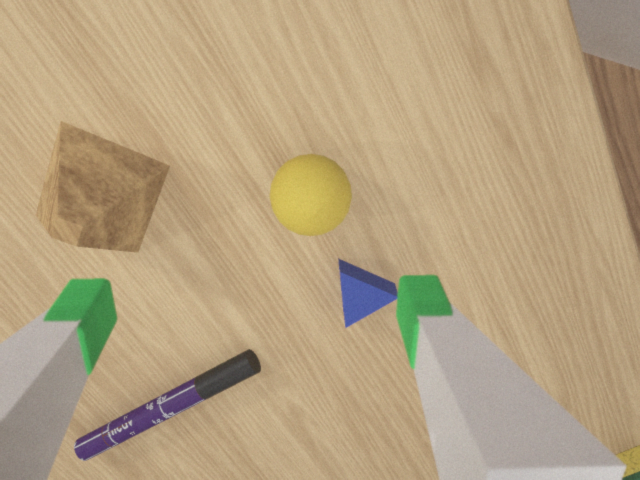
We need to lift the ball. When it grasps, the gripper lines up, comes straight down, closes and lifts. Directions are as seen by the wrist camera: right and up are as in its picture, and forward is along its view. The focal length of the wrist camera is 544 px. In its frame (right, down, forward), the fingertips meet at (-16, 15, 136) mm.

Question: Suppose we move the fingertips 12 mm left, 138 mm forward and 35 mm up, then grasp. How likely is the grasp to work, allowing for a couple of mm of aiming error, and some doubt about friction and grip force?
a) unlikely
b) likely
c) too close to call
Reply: a

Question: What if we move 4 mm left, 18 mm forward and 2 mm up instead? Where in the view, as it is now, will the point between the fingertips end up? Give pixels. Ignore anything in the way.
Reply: (249, 286)

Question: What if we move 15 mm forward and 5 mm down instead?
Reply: (263, 312)

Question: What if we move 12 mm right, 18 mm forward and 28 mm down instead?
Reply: (305, 392)

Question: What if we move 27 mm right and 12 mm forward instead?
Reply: (363, 293)
